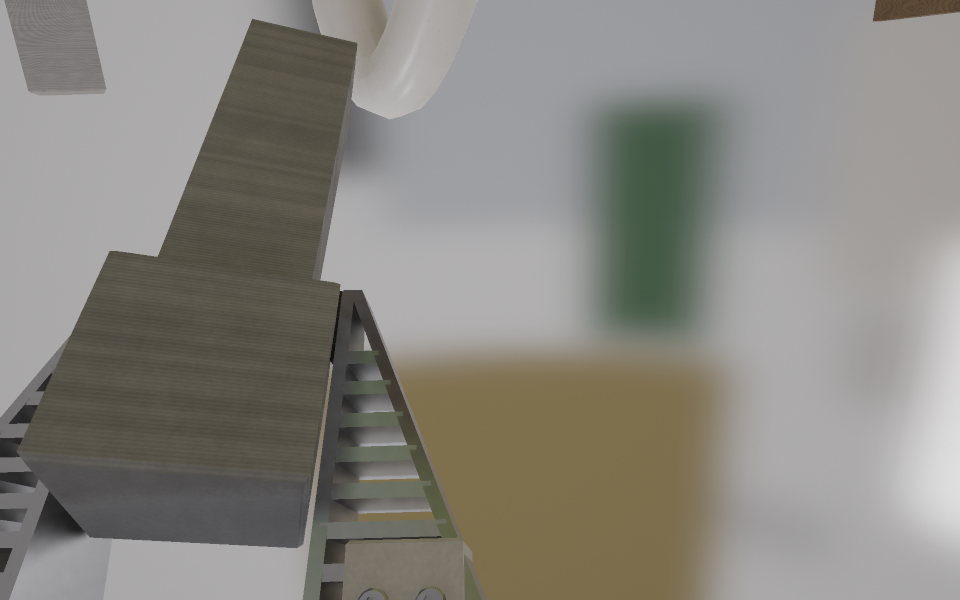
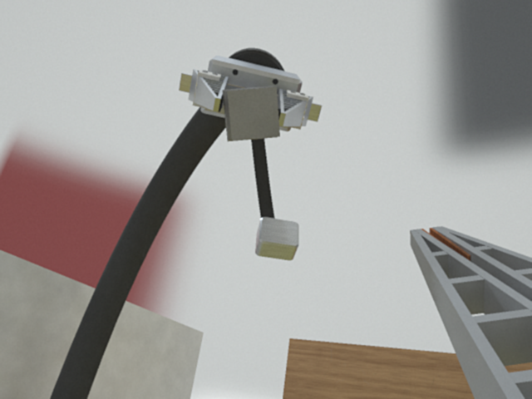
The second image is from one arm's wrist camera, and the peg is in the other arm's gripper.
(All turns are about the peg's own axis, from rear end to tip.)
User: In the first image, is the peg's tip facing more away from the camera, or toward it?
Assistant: away

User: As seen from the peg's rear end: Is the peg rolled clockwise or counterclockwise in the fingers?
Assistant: clockwise

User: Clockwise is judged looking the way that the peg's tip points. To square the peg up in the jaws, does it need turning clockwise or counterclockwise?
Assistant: counterclockwise

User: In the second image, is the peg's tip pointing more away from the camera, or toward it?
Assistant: toward

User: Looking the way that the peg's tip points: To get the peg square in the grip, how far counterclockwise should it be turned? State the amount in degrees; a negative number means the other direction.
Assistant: +17
